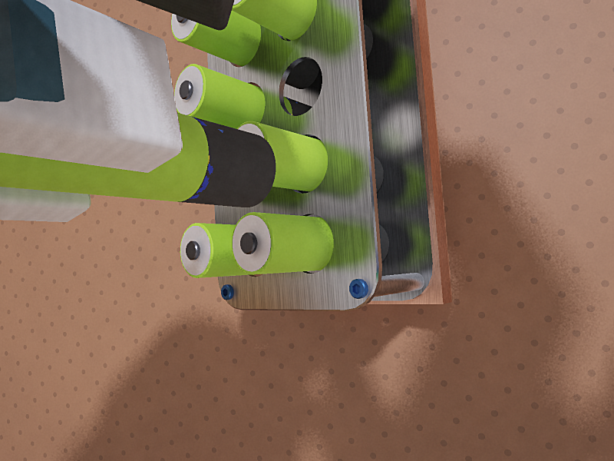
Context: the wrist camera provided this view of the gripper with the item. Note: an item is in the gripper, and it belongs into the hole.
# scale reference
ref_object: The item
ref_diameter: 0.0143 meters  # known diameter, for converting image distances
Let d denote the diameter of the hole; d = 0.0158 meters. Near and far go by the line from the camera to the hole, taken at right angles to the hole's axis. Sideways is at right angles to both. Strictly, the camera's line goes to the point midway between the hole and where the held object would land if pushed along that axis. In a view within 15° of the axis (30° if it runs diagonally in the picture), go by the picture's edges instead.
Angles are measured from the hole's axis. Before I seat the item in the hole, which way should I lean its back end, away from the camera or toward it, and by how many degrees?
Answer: Away from the camera, by 4 degrees.
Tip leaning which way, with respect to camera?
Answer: Away from the camera.
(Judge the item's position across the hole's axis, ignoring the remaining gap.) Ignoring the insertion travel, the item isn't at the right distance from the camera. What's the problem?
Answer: It's too close to the camera.
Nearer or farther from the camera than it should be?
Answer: nearer
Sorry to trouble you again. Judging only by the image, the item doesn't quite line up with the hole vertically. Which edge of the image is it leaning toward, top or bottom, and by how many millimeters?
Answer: Bottom, 21.1 mm
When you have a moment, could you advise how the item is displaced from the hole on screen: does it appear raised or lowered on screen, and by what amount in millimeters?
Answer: Lowered, 21.1 mm
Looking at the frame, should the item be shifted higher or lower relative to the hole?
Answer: Higher
